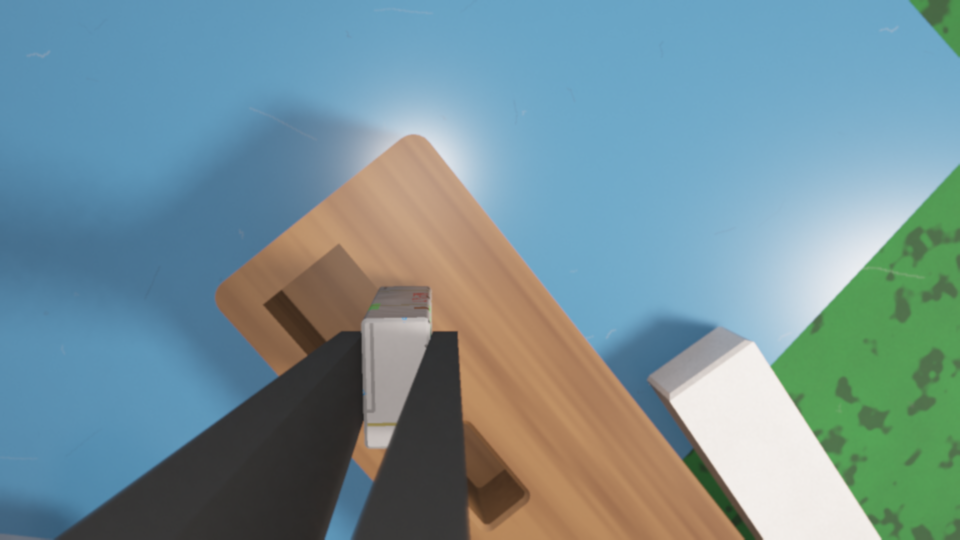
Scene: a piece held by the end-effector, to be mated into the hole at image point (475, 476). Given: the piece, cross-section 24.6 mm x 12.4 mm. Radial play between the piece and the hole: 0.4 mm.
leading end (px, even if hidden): (405, 336)
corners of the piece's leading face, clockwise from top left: (381, 288), (428, 288), (429, 383), (383, 384)
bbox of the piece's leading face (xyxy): [381, 288, 429, 384]
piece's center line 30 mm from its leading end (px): (399, 371)
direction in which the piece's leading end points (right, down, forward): [-0.07, -0.13, 0.99]
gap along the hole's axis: 1.6 mm
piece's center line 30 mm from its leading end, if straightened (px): (403, 372)
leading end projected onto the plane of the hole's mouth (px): (405, 335)

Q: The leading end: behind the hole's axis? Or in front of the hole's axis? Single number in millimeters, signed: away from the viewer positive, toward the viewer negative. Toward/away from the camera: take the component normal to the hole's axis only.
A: -37.9

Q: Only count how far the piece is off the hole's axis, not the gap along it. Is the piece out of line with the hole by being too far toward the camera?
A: Yes

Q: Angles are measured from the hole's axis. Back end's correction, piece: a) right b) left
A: a

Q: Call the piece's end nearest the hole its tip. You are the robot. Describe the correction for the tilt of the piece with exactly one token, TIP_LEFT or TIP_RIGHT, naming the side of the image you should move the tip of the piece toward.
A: TIP_LEFT

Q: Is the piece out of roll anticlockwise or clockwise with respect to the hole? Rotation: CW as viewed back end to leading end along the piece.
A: clockwise
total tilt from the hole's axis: 1.6°
